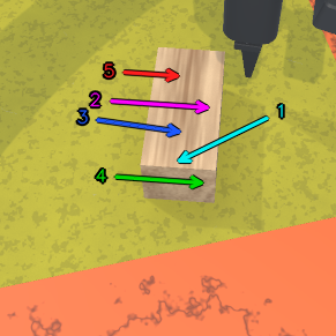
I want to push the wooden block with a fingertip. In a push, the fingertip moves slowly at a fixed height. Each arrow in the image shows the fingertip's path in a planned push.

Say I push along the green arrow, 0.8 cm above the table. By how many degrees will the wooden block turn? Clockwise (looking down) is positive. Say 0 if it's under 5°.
-38
